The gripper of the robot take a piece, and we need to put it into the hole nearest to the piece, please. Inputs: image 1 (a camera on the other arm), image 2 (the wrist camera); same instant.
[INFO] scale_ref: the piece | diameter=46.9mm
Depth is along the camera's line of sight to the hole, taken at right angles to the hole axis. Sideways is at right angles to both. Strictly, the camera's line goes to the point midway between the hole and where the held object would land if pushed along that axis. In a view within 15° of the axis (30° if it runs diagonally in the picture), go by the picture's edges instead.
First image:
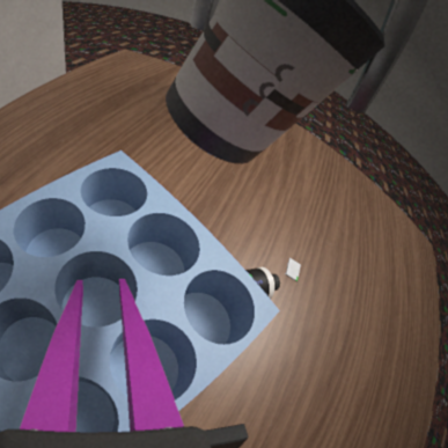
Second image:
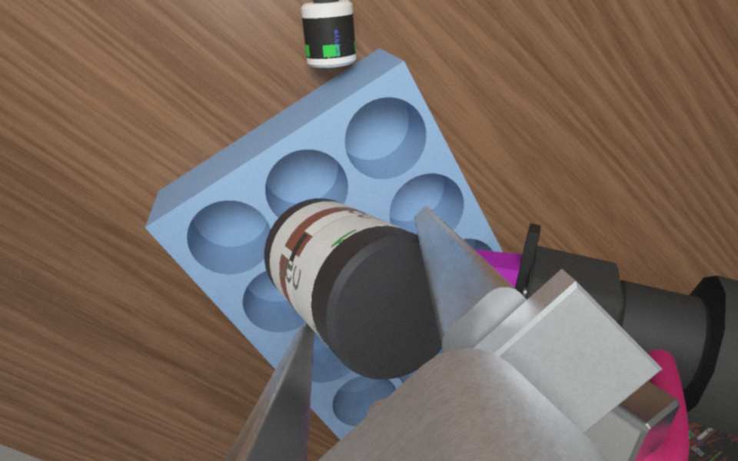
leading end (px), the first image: (212, 122)
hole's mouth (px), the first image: (164, 242)
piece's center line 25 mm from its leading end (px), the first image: (245, 84)
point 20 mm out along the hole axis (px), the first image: (171, 224)
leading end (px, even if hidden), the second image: (316, 250)
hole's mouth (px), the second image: (307, 189)
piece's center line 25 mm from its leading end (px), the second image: (337, 265)
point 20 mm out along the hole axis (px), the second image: (311, 202)
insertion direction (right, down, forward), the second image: [-0.20, -0.42, 0.88]
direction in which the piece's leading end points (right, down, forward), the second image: [-0.41, -0.20, 0.89]
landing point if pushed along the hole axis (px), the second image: (296, 181)
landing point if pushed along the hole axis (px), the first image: (170, 234)
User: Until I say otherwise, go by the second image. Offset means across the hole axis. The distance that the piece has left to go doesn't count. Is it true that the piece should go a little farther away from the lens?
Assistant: Yes
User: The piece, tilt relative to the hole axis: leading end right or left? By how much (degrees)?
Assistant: 15° left
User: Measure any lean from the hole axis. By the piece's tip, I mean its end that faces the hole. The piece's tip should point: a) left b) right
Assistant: b
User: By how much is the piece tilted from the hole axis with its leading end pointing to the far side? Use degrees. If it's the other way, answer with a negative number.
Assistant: 9
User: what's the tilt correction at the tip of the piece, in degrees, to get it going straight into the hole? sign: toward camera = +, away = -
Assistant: +9°
